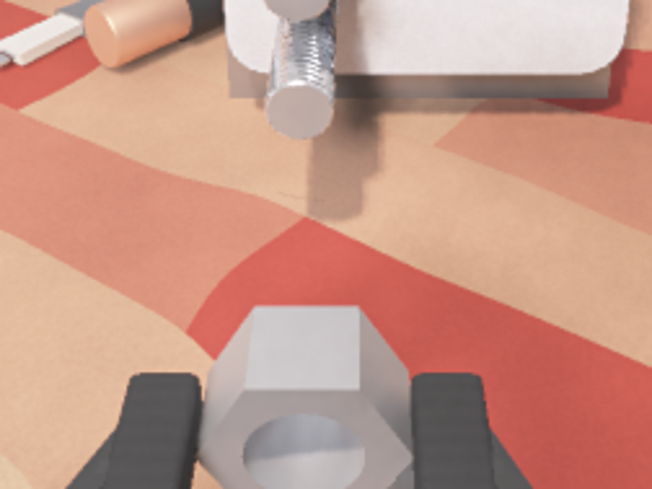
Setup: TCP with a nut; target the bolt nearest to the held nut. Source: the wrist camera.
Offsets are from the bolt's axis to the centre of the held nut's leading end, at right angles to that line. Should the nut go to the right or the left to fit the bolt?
It should go to the left.
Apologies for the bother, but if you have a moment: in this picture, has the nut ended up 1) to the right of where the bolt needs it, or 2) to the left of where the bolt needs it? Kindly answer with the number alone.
1
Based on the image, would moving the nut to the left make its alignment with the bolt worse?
No
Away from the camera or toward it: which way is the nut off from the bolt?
toward
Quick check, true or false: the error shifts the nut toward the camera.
True
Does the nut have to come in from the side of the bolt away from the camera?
No
